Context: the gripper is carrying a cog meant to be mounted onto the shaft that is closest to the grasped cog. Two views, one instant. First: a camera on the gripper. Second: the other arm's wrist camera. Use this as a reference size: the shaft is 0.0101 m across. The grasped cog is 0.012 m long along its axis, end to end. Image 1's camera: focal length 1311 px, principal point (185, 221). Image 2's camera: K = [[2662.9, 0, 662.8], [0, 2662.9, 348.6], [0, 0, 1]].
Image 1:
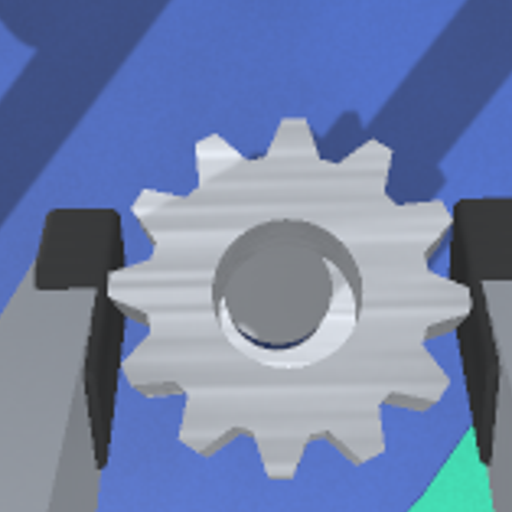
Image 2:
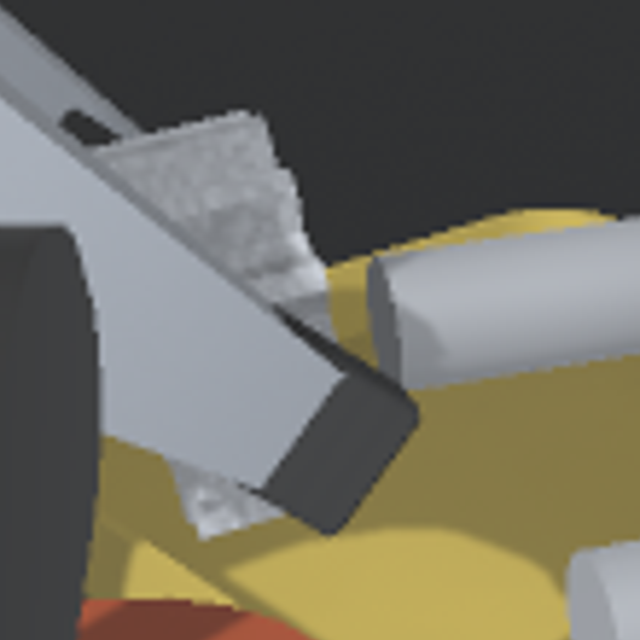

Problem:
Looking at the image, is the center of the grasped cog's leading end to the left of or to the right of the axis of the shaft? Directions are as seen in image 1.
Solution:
right
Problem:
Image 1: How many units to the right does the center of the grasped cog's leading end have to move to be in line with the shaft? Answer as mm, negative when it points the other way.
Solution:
-0.9
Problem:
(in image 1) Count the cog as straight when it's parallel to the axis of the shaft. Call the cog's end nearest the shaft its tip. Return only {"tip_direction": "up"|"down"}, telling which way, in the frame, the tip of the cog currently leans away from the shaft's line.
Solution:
{"tip_direction": "down"}
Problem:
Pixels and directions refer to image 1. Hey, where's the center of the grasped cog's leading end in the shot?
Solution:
(287, 313)
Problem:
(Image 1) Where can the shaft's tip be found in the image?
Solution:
(277, 288)
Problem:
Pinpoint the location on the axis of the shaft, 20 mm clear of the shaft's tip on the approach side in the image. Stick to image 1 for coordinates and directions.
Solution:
(278, 278)
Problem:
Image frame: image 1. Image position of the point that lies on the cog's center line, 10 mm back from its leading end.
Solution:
(287, 295)
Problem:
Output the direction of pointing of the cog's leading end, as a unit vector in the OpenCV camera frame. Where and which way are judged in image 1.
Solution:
[0.08, 0.21, 0.97]
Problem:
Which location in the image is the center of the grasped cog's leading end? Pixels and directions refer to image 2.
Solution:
(301, 302)
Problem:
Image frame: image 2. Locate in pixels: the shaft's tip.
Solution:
(383, 324)
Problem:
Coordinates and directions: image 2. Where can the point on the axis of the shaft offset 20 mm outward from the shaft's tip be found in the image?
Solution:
(108, 367)
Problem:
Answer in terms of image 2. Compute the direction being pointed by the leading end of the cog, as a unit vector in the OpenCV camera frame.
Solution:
[0.93, -0.27, 0.26]
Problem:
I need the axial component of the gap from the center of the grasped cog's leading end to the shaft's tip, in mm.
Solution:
5.7 mm
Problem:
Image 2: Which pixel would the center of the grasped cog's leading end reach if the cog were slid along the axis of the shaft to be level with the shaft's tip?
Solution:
(378, 290)
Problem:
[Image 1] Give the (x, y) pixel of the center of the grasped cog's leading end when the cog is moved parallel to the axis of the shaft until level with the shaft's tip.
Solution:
(287, 314)
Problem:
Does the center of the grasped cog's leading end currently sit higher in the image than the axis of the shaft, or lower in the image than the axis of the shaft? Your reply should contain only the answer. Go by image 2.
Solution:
higher
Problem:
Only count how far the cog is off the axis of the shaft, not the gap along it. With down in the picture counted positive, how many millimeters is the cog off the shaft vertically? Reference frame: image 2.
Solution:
-2.5 mm
